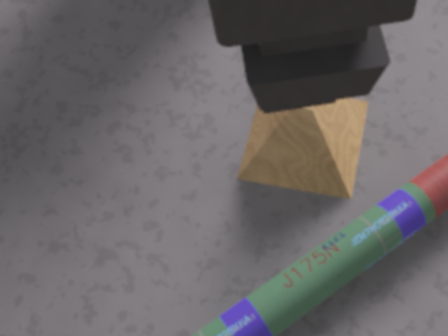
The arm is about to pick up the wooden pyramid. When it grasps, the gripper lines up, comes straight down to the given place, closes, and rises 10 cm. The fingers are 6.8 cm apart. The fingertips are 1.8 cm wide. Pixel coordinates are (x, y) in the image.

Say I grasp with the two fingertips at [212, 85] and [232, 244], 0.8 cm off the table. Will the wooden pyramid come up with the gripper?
No.
